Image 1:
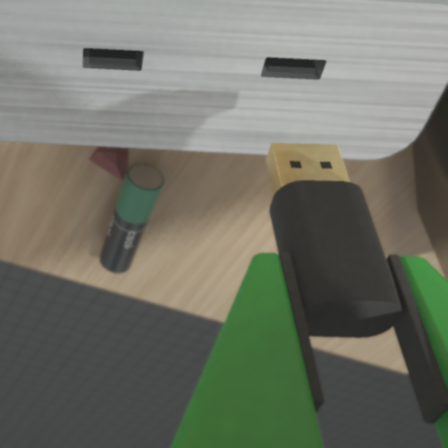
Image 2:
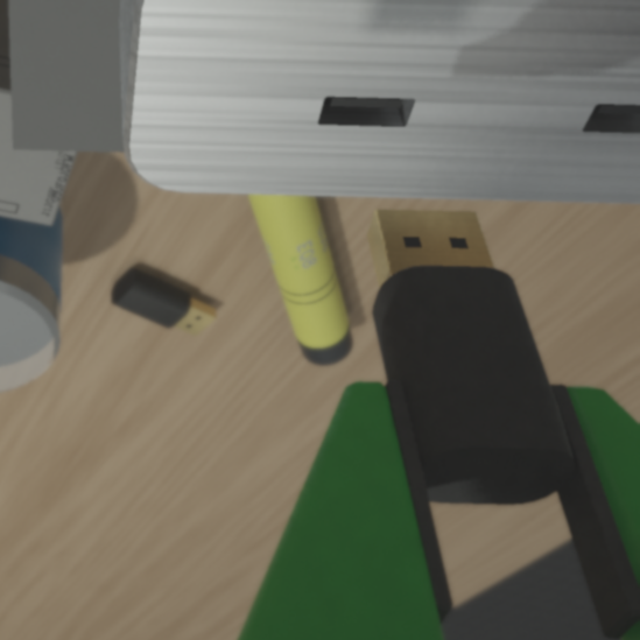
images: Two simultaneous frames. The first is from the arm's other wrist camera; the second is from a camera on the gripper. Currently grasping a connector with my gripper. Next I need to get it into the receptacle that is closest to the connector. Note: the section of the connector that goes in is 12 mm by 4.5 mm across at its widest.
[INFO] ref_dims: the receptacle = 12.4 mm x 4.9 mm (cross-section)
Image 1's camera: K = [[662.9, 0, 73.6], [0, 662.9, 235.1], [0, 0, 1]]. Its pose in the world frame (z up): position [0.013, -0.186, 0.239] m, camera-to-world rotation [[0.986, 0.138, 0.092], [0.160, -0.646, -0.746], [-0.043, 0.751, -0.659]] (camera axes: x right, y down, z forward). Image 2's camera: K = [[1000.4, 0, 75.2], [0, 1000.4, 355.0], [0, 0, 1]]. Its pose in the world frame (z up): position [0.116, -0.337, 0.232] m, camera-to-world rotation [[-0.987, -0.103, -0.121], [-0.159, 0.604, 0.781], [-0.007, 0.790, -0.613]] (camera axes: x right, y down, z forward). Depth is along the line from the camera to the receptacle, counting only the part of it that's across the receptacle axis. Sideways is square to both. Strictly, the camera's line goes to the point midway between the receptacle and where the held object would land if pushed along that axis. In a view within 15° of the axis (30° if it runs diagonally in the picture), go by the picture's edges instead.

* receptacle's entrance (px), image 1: (293, 68)
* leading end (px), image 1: (301, 151)
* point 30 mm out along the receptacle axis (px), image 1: (323, 169)
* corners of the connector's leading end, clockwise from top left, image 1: (270, 141), (338, 143), (330, 161), (265, 160)
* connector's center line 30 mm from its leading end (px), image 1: (338, 286)
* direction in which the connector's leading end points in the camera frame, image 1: [0.03, -0.77, 0.64]
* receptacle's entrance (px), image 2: (366, 112)
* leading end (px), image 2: (420, 222)
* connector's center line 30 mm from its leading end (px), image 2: (478, 427)
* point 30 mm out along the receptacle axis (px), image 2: (409, 275)
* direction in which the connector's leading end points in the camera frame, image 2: [0.03, -0.77, 0.64]
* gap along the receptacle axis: 23.2 mm
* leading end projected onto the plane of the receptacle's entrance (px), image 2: (385, 100)
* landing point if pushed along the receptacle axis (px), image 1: (280, 76)

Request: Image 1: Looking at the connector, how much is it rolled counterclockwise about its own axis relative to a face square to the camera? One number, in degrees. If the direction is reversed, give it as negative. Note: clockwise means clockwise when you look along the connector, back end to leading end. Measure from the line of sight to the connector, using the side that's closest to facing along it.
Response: -25

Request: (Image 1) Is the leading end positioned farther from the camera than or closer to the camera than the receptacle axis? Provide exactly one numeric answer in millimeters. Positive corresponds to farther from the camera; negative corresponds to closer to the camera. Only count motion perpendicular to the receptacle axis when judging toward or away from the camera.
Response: +0.8

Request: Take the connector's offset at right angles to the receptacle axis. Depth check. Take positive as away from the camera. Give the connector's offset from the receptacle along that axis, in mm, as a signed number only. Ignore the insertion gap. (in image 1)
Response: +0.8

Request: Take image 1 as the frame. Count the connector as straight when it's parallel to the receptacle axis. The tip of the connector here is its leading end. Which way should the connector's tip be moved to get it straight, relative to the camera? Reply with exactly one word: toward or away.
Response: away

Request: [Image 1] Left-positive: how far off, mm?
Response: 2.8 mm

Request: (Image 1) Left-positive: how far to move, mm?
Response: -2.8 mm

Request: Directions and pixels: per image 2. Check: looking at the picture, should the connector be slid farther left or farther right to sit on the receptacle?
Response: Farther left

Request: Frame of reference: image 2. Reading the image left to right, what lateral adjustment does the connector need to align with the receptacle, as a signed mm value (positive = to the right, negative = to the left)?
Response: -2.7 mm
